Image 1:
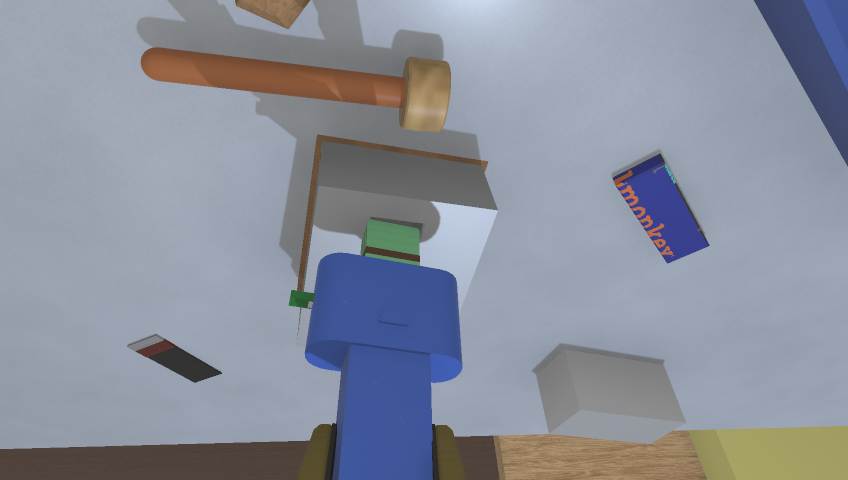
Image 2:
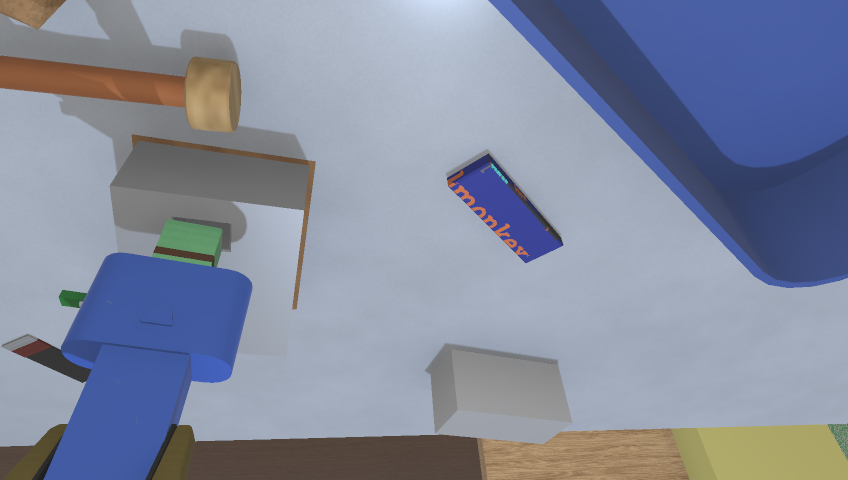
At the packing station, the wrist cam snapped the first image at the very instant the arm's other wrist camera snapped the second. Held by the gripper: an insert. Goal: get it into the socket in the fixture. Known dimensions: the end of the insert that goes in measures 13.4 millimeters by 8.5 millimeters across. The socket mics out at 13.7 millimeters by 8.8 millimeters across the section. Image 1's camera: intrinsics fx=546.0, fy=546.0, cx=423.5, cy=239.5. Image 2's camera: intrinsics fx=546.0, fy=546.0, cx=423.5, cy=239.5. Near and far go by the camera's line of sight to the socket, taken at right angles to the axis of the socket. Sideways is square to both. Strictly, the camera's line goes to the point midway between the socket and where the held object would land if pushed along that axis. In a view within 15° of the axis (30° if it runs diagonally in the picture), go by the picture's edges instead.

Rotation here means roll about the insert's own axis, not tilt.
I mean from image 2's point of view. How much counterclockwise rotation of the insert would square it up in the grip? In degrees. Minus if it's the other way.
12
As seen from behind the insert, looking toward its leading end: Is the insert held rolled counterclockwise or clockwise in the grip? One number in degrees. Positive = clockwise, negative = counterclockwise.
12
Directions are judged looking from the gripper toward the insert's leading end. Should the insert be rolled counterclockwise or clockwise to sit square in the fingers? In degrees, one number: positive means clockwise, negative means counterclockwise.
-12
